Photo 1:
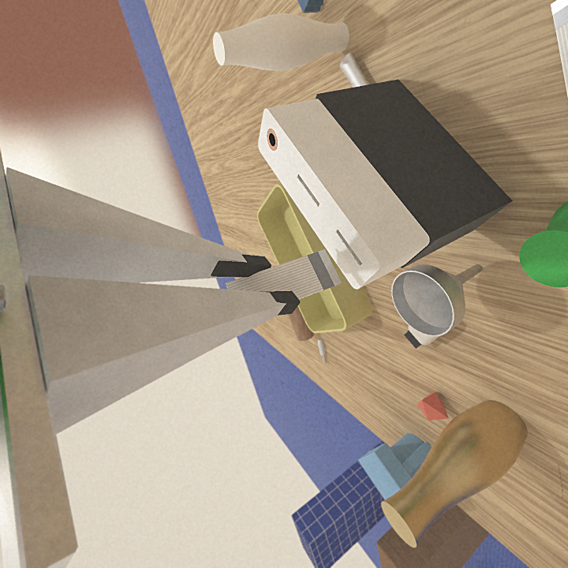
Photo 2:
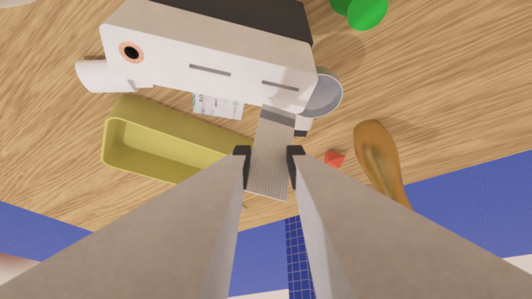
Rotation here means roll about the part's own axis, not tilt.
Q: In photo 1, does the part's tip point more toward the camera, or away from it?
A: Away

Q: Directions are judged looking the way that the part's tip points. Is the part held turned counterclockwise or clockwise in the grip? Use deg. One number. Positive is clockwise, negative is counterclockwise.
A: 17

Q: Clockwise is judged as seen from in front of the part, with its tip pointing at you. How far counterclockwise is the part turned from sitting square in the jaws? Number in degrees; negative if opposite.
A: 17

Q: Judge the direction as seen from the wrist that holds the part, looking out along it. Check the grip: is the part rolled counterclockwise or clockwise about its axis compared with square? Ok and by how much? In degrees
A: 17° clockwise
